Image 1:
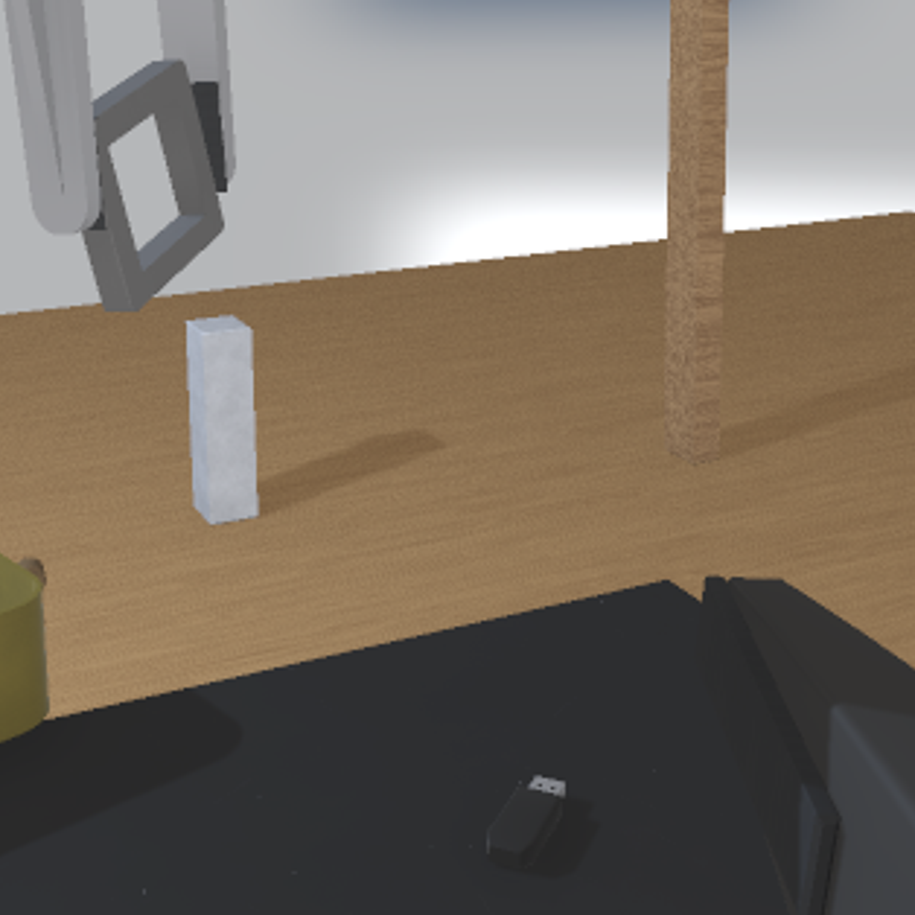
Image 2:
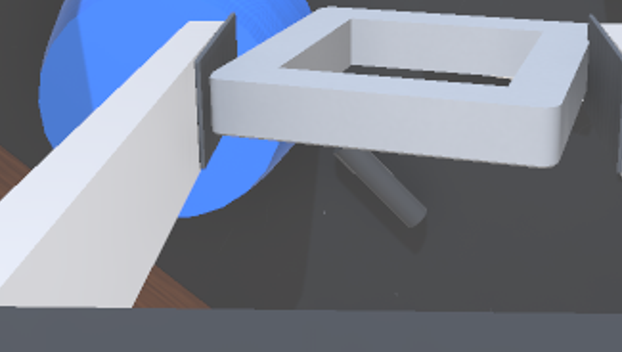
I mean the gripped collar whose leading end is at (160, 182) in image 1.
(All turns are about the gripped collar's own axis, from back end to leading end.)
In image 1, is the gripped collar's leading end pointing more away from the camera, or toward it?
toward
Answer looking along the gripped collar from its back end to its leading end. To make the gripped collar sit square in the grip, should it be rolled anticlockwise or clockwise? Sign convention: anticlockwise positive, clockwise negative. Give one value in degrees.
15
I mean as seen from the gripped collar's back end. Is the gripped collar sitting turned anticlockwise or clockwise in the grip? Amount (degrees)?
clockwise, 15°
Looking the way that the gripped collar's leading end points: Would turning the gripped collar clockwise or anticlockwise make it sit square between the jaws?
anticlockwise
